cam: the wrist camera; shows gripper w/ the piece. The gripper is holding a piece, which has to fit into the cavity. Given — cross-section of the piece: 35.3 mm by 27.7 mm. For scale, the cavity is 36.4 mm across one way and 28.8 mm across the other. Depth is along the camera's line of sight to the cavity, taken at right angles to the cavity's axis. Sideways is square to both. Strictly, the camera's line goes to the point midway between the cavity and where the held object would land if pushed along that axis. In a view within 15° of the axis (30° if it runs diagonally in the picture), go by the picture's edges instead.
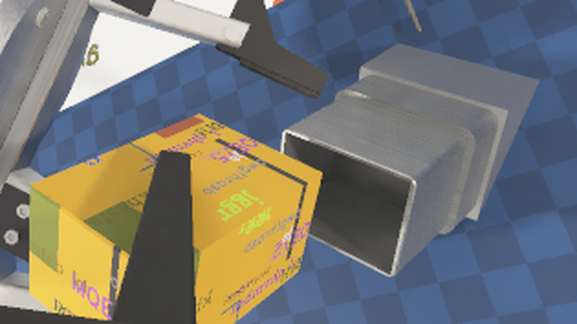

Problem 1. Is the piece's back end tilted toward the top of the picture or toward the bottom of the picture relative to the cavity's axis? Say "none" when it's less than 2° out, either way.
none
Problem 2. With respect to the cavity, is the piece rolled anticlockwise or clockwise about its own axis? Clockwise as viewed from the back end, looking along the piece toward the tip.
Clockwise
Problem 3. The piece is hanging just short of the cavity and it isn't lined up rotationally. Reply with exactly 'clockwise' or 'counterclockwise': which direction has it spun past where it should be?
clockwise
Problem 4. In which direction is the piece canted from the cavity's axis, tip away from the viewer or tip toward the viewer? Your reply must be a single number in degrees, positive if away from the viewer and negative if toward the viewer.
+3
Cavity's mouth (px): [336, 201]
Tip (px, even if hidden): [248, 189]
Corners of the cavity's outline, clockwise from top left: [285, 131], [411, 182], [390, 275], [275, 216]
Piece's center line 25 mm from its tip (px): [181, 229]
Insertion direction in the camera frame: [0.72, -0.31, 0.63]
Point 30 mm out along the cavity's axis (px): [271, 249]
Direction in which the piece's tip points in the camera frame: [0.70, -0.27, 0.67]
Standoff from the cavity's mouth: 27.9 mm
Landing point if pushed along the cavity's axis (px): [311, 150]
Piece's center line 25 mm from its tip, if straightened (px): [179, 232]
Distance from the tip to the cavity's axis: 15.2 mm
